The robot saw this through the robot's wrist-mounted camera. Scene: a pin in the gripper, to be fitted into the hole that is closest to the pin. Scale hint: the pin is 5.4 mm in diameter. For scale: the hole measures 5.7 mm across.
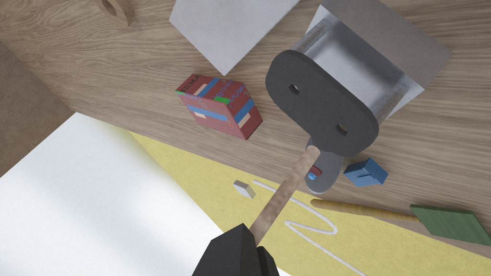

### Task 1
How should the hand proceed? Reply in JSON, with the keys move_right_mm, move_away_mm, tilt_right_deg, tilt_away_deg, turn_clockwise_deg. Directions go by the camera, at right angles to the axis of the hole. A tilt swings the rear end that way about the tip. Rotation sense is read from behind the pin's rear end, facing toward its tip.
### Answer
{"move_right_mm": 2.8, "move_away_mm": -3.1, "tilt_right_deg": -5, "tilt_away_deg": 7, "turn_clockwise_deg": 0}
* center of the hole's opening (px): (341, 130)
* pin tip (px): (315, 148)
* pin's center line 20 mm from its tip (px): (288, 186)
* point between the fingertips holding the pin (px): (242, 247)
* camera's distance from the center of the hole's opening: 14.1 cm
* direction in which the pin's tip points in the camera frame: [0.57, -0.66, 0.49]
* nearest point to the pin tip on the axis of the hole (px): (323, 150)
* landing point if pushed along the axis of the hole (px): (332, 129)
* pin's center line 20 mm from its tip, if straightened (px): (283, 184)
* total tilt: 9 deg
